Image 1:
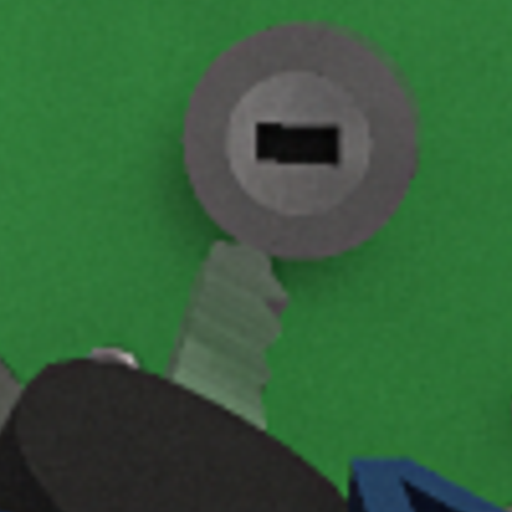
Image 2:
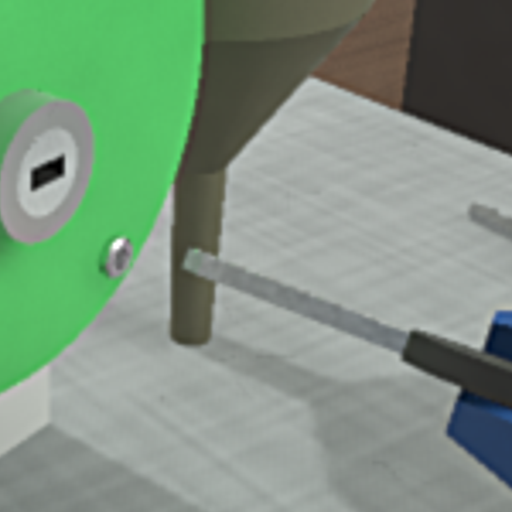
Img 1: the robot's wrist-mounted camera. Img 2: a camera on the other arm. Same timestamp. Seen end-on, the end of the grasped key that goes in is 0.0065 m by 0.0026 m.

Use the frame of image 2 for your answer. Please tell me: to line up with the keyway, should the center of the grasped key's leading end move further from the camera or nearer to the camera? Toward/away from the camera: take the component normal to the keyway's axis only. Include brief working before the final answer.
Image 2: leading end at [188, 258], keyway at [47, 172]
Image 1: leading end at [248, 265], keyway at [298, 144]
Let g be the gap along the axis, d the offset away from image 2's camera, and s the offset downward in image 2
s ≈ 4.3 mm
In image 2 it looks 20.5 mm out along the axis: 0.81 g + 0.59 d - 0.01 s = 20.5
In image 1 it looks 4.0 mm across the axis (down is positive): 0.97 d + 0.23 s = 4.0
Solving: g = 23.1 mm, d = 3.1 mm
Answer: Nearer

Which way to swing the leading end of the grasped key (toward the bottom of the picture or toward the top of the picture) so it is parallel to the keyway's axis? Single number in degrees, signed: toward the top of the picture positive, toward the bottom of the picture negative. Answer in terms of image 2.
-1

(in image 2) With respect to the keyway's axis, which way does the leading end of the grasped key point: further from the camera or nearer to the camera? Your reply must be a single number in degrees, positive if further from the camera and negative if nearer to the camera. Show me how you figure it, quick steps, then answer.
If it were straight, the grasped key would be seen about 61° from end-on
It's seen about 70° from end-on
Its rear end leans 70 - 61 = 9° further from the camera, so its leading end points nearer to the camera
Answer: -9

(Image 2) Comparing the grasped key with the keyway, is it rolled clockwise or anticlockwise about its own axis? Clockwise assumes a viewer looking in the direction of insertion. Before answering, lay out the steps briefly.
Across its leading end, its midline runs from [184, 267] to [192, 248]
Matched to the keyway, that would run from [187, 266] to [189, 249]
So it's rolled about 30° clockwise
Answer: Clockwise
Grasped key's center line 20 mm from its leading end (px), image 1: [224, 371]
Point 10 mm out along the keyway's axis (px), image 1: [277, 163]
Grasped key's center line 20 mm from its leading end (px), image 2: [335, 315]
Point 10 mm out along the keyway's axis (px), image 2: [105, 193]
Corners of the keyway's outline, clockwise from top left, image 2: [30, 169], [64, 153], [64, 175], [30, 192]
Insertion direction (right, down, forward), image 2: [-0.73, -0.30, 0.62]
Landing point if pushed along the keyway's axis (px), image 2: [49, 206]
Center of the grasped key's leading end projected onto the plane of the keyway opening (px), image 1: [300, 204]

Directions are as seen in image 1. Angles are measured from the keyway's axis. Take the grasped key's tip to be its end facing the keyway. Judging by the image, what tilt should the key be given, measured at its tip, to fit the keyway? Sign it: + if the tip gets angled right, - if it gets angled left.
7°

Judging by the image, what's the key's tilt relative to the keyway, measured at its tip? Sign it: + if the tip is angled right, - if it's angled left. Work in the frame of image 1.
-7°
